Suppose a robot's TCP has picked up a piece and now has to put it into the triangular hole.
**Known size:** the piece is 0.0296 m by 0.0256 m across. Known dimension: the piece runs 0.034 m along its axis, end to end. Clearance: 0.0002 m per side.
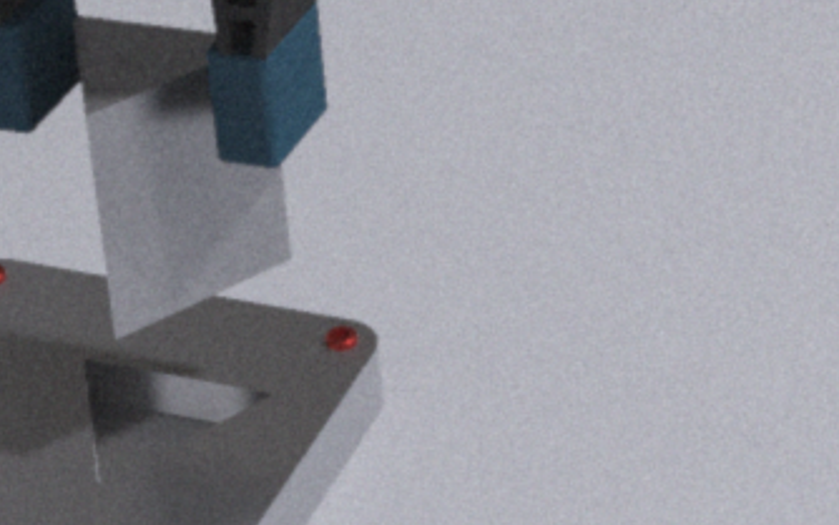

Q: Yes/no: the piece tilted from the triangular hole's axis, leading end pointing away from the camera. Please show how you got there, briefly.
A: Leading end at (169, 275)
30 mm back along its center line: (145, 85)
If it were straight, that would be at (144, 91)
The difference has a component of 6.5 px away from the camera
At about 3.89 px/mm, that's 6.5 / 3.89 = 1.7 mm
Its rear end leans asin(1.7 / 30) = 3° that way, so its leading end points toward the camera
So: No
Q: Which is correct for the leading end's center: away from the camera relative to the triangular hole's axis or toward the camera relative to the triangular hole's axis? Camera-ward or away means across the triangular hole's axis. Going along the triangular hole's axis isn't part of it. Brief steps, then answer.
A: Leading end at (169, 275), triangular hole at (151, 411)
Gap along the axis ≈ 20.9 mm
Pushed straight in, it lands at (185, 396)
Its miss has a component of 9.8 px away from the camera
Scale that way ≈ 4.18 px/mm
Offset = 9.8 / 4.18 = 2.3 mm
So: Away
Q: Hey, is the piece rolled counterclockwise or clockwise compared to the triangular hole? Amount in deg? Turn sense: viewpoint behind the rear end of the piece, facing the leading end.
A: 0°
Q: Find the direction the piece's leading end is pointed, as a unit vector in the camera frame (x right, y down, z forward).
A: [0.10, 0.84, 0.53]
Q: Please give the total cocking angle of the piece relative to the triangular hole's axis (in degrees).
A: 3
